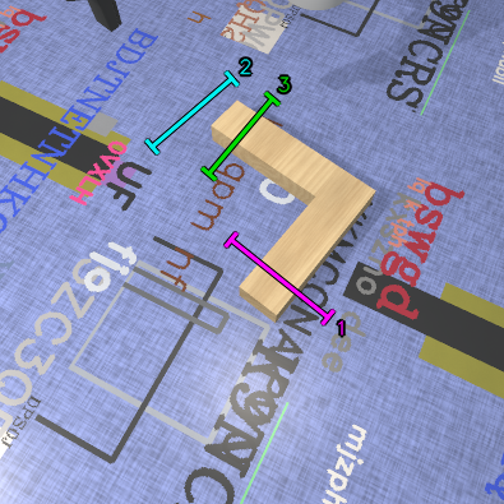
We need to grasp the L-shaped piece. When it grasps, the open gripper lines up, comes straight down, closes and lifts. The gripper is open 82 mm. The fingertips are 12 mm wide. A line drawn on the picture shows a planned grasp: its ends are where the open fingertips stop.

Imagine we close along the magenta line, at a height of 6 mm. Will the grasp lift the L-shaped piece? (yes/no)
yes
